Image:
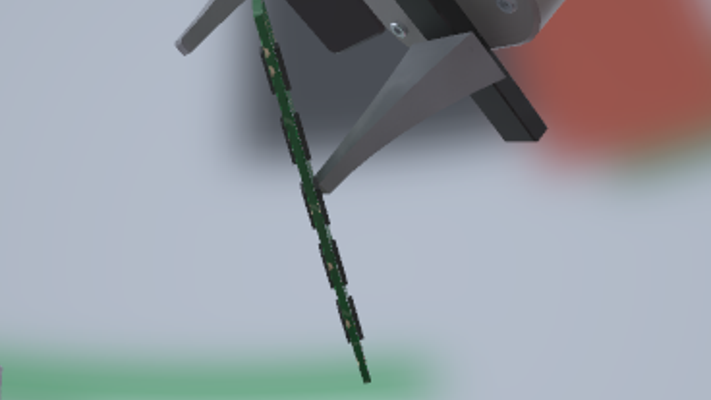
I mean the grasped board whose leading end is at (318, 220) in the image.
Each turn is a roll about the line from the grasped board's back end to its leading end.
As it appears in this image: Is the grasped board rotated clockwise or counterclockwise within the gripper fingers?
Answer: Clockwise
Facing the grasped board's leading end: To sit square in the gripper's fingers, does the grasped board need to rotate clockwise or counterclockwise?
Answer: Counterclockwise
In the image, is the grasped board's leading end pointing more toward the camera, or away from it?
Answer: Toward
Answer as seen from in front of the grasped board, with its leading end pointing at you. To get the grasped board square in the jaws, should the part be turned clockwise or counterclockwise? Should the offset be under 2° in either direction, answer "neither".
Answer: Counterclockwise
